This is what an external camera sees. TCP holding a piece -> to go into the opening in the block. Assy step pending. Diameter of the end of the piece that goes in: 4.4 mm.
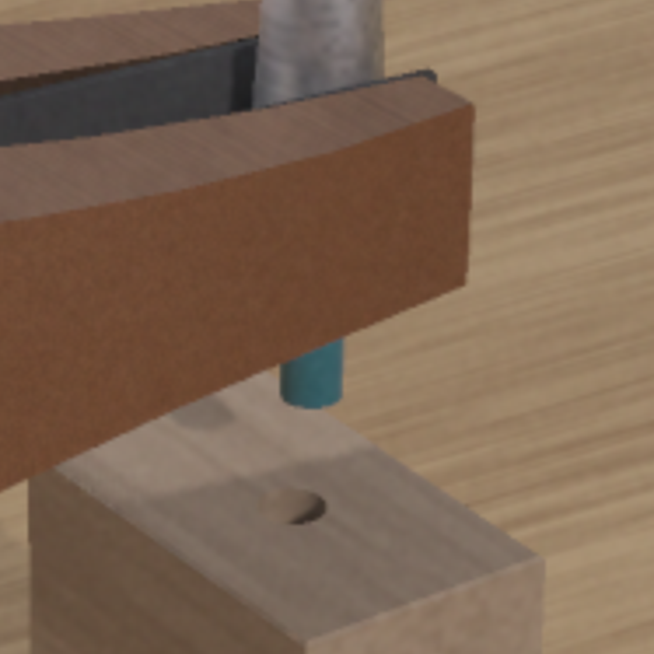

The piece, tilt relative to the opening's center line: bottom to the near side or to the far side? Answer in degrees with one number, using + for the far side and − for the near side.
-5
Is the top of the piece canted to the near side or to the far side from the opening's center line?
far side
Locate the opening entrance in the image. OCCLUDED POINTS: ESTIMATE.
[291, 506]
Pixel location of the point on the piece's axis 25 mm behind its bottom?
[320, 57]
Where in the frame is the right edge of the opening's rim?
[327, 507]
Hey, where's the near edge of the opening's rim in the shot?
[291, 524]
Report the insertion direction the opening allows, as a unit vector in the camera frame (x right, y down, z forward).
[0.02, 0.86, 0.51]
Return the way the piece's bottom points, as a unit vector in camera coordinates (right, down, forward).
[0.00, 0.91, 0.42]
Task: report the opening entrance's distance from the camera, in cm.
48.0 cm
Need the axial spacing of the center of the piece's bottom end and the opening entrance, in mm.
8.6 mm
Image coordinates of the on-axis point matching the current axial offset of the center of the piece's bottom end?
[293, 399]
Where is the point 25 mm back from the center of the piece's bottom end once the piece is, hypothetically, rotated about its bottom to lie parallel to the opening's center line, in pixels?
[316, 71]
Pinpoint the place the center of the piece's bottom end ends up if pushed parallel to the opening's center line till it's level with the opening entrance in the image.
[308, 504]
